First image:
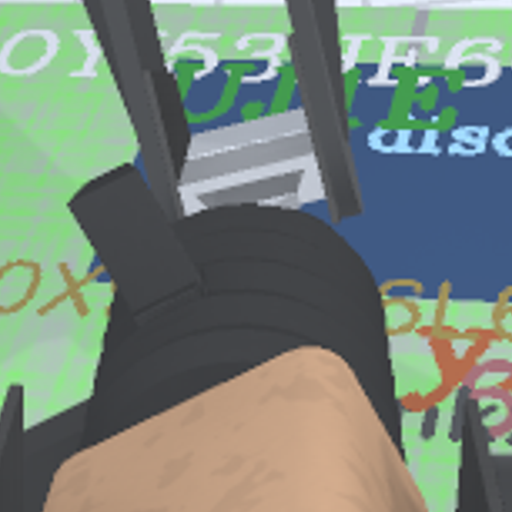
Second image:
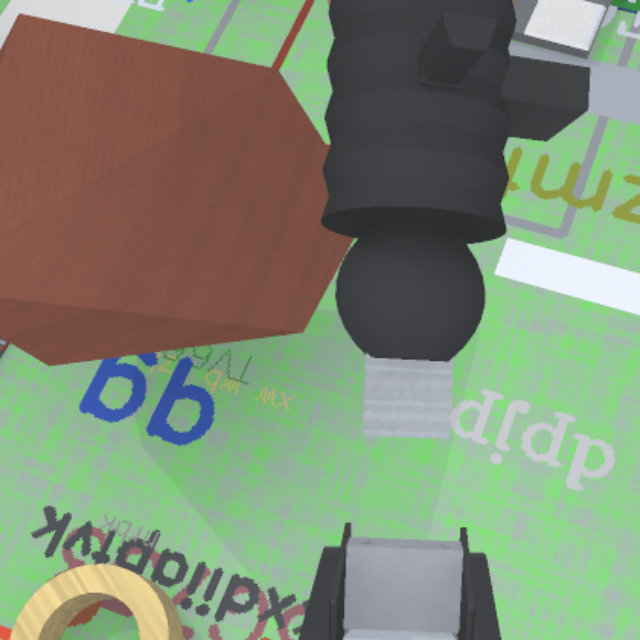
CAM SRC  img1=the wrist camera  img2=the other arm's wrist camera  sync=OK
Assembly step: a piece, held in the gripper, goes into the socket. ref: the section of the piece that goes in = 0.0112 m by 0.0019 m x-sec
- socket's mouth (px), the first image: [252, 192]
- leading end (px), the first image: [251, 224]
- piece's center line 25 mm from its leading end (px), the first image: [247, 327]
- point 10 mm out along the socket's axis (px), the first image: [248, 219]
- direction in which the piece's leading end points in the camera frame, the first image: [-0.03, -0.30, 0.95]
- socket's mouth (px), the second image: [405, 543]
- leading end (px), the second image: [405, 437]
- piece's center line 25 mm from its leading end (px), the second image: [413, 237]
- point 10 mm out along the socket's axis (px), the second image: [408, 466]
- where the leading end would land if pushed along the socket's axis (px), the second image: [400, 544]
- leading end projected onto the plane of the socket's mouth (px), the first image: [256, 186]
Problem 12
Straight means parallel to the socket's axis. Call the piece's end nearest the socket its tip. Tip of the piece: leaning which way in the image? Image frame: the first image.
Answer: Left
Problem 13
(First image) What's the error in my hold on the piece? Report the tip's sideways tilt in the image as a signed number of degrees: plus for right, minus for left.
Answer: -2°
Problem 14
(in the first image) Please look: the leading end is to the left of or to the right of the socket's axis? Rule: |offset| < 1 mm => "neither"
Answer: neither
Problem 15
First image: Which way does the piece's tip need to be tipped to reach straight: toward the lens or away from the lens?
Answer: Away from the lens, by 4°.
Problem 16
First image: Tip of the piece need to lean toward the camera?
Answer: No
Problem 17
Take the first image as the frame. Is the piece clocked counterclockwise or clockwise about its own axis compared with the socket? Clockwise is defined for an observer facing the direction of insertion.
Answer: counterclockwise
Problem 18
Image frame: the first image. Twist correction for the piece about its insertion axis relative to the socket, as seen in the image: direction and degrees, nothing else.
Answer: clockwise 13°
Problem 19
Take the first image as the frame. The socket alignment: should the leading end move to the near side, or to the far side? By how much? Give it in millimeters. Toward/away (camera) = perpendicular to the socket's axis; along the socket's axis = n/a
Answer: 1 mm to the far side
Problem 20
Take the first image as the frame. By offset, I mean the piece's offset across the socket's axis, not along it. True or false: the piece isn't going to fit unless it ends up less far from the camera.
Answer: False
